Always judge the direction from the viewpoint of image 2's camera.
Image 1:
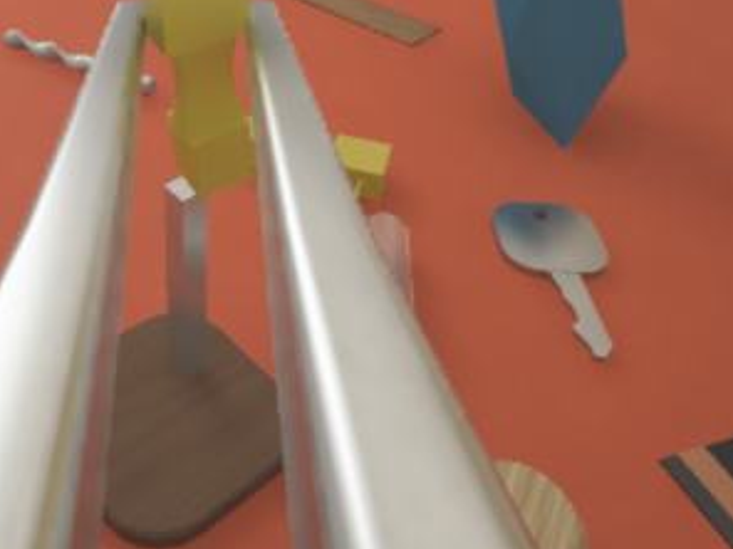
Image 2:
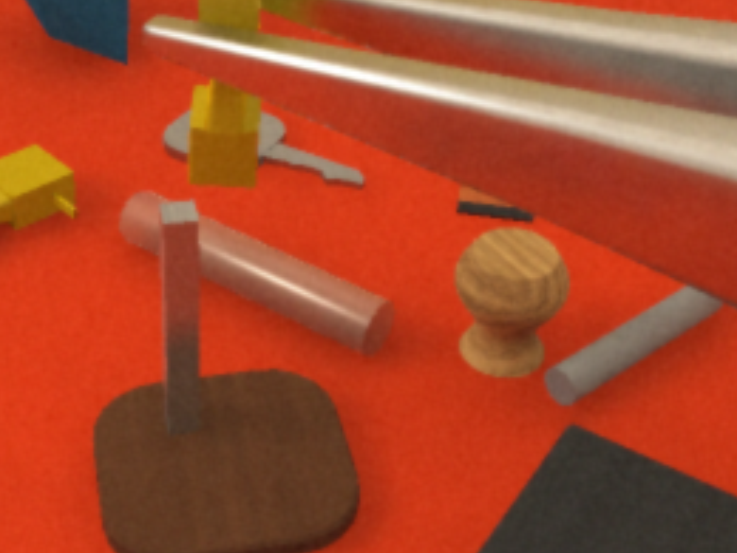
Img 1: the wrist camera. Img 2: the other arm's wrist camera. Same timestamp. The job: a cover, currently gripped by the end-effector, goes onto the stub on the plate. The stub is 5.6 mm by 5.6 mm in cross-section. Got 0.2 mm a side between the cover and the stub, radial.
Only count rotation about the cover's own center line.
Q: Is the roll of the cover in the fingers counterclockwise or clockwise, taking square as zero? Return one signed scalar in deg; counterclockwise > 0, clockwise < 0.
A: 26
